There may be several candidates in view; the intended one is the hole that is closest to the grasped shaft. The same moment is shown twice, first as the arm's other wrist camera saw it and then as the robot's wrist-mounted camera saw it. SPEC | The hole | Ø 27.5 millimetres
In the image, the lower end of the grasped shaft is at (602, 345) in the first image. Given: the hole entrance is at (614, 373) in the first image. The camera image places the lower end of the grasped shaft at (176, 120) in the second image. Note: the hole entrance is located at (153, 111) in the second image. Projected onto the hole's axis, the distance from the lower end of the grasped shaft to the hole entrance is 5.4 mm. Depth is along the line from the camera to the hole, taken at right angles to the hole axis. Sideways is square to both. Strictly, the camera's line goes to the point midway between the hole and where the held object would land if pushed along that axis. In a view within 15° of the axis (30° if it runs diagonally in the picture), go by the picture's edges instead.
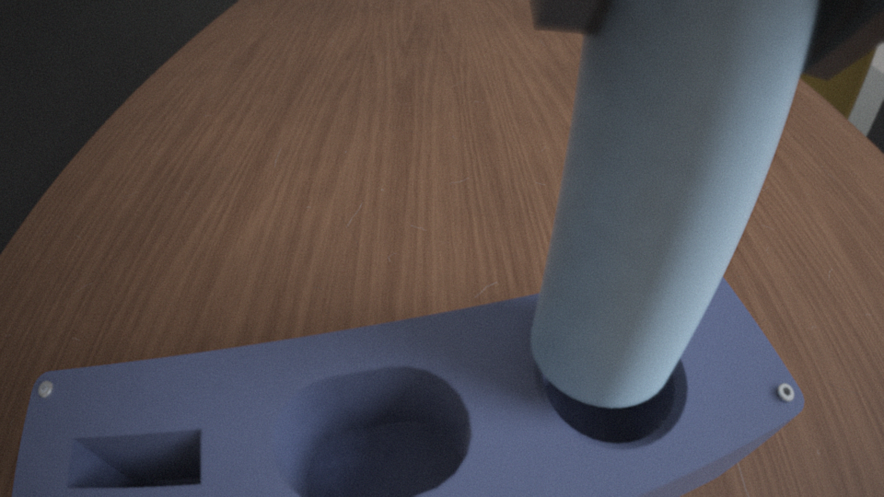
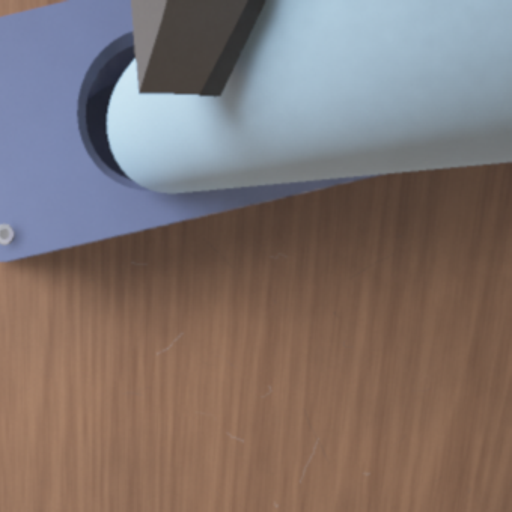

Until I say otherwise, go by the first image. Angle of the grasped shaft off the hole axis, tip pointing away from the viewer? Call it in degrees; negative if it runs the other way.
-5
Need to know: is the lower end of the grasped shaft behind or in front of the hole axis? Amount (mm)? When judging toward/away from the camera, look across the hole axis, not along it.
behind, 1 mm
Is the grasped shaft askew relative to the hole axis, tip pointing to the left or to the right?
right
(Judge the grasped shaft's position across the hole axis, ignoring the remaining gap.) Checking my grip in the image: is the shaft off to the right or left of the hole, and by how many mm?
Left, 5 mm
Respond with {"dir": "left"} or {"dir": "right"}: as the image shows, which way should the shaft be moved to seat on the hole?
{"dir": "right"}
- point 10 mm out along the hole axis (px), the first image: (630, 344)
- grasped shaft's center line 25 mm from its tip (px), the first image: (641, 237)
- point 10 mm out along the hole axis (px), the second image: (167, 95)
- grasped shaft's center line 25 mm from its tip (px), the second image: (224, 93)
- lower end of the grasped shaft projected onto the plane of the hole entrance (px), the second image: (168, 127)
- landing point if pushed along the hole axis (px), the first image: (595, 360)
